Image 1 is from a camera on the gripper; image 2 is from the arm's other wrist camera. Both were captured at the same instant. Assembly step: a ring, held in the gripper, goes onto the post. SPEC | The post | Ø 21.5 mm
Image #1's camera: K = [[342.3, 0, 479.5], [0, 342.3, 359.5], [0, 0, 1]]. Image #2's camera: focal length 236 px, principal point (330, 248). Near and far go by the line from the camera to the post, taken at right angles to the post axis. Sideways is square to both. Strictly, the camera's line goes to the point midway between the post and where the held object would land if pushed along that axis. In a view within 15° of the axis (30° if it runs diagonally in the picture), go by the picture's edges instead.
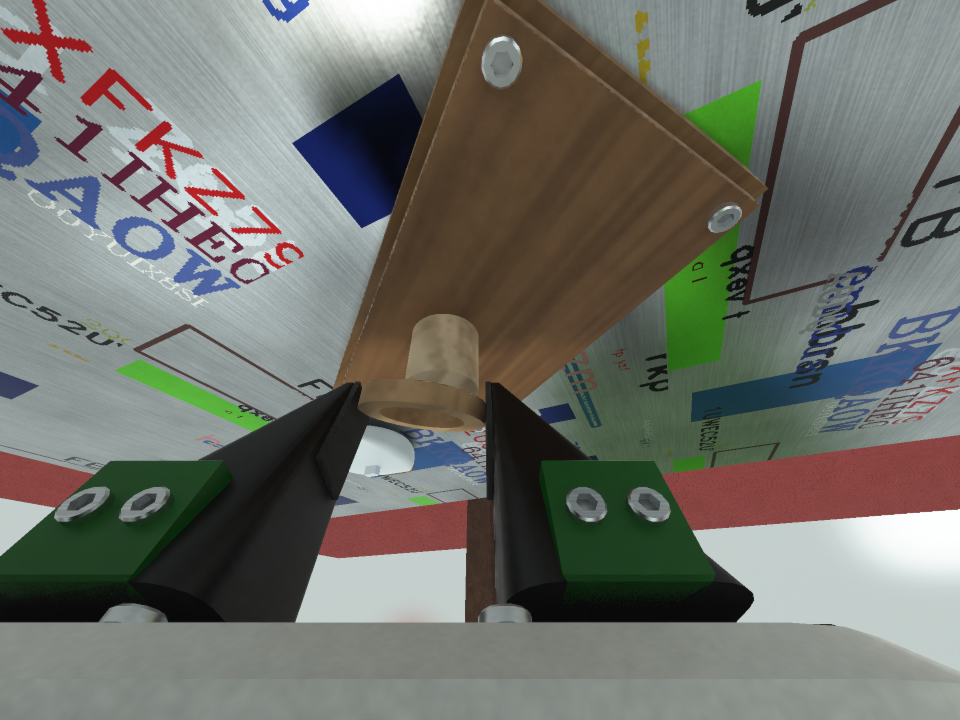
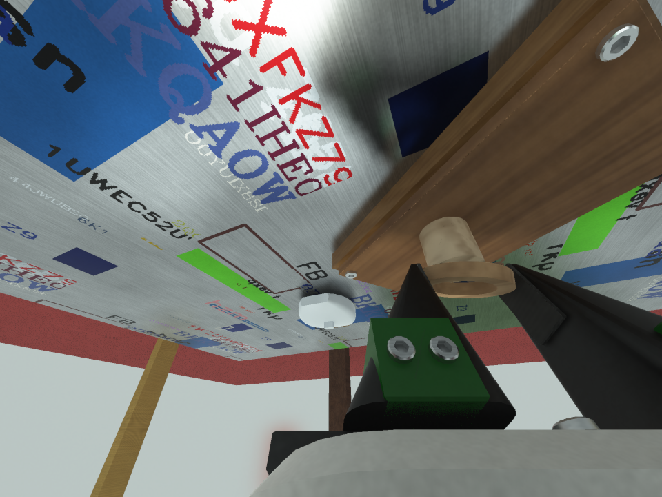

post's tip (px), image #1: (441, 391)
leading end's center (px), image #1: (425, 398)
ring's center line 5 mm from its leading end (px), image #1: (422, 417)
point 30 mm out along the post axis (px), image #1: (432, 499)
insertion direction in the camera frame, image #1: [0.00, -0.80, 0.60]
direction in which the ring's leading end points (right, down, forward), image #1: [0.11, -0.92, 0.37]
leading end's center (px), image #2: (460, 275)
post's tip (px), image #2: (457, 270)
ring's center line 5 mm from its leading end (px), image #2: (461, 288)
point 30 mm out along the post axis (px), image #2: (485, 344)
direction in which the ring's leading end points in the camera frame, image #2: [0.11, -0.92, 0.37]
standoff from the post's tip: 6.0 mm
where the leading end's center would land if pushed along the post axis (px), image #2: (455, 262)
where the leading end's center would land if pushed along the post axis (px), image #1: (427, 379)

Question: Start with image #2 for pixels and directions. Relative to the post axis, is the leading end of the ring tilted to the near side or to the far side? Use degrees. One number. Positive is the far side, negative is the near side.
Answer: -9.6

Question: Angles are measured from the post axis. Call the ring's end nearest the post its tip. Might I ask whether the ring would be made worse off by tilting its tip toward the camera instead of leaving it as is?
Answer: Yes

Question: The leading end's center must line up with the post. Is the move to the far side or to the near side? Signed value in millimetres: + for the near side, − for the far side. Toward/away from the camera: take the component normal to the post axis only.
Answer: -6.9

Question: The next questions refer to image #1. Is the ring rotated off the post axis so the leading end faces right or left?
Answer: right
